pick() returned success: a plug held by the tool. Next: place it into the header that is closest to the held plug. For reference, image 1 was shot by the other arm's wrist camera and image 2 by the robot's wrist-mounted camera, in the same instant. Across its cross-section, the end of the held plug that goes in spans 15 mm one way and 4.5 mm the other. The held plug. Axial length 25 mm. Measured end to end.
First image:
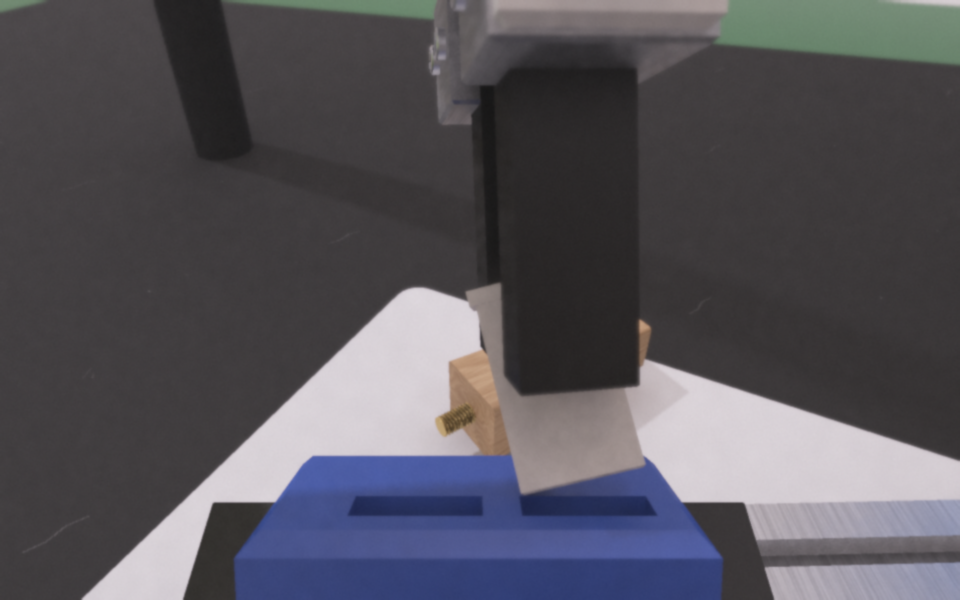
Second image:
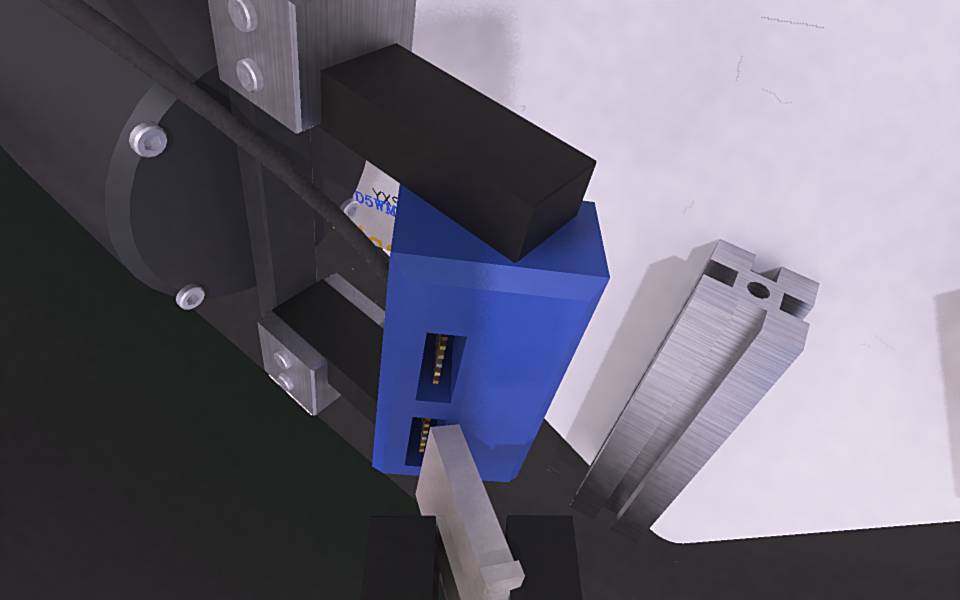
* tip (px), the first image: [582, 478]
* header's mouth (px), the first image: [586, 505]
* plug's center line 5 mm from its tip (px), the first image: [571, 437]
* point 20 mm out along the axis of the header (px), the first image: [589, 339]
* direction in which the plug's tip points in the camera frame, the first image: [0.24, 0.96, -0.17]
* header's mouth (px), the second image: [424, 443]
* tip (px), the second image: [436, 459]
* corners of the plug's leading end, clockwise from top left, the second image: [429, 425], [458, 422], [441, 489], [415, 492]
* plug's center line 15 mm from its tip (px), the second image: [465, 544]
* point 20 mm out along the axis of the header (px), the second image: [415, 578]
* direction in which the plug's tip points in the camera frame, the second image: [-0.31, -0.56, 0.77]
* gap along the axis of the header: 2 mm
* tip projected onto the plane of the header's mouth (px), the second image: [436, 444]
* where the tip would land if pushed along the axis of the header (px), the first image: [582, 498]
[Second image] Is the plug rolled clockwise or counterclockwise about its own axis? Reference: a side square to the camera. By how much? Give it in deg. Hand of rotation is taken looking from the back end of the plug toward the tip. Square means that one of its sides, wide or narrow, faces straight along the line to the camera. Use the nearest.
22° clockwise
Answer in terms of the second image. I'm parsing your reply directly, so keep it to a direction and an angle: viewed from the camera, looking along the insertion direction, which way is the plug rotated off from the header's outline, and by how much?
clockwise 4°
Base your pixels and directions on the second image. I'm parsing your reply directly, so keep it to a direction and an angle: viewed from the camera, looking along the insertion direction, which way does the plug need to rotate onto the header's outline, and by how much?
counterclockwise 4°
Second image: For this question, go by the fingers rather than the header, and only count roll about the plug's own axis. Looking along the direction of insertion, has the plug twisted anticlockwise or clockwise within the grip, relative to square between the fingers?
clockwise
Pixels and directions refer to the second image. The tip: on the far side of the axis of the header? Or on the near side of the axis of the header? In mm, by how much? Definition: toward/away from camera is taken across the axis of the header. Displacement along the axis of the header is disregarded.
0 mm
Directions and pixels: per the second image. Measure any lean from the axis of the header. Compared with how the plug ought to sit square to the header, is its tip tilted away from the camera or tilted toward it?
Away from the camera
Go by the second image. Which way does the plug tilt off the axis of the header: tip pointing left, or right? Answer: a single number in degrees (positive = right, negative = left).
-17
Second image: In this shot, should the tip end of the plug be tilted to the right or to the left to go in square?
It should be tilted to the right.
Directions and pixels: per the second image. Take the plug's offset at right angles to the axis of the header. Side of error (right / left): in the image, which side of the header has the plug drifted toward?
Right
